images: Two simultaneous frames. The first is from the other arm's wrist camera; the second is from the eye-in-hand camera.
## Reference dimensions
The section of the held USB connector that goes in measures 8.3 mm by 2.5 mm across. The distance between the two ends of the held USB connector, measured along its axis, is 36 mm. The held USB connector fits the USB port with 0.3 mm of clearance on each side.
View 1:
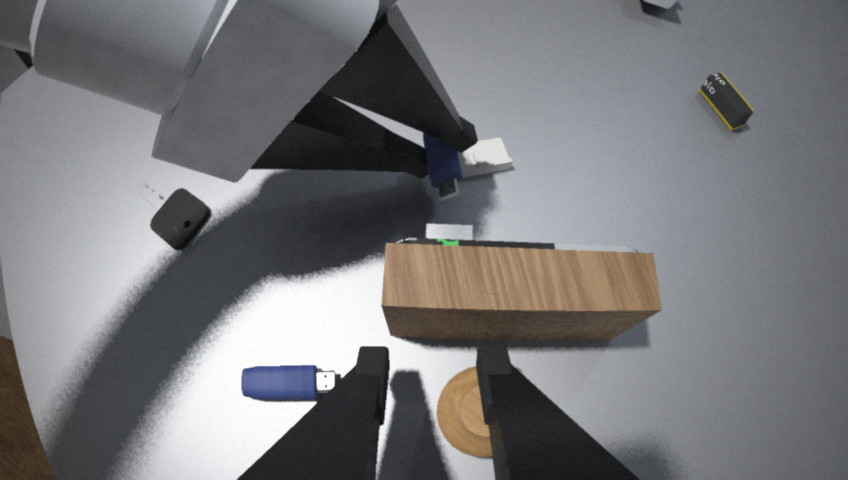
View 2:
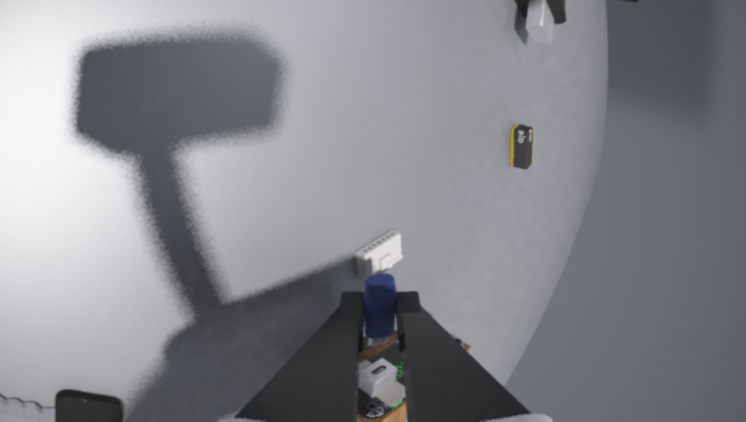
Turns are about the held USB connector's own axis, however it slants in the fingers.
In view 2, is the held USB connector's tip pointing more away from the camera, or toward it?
Away
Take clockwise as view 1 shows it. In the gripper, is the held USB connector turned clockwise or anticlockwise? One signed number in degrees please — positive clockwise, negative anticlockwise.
16
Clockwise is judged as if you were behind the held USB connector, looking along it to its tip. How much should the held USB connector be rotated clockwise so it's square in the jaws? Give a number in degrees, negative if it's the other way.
16
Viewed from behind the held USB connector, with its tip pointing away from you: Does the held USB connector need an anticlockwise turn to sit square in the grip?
No
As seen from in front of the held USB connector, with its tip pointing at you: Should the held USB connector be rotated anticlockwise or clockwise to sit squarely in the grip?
Anticlockwise
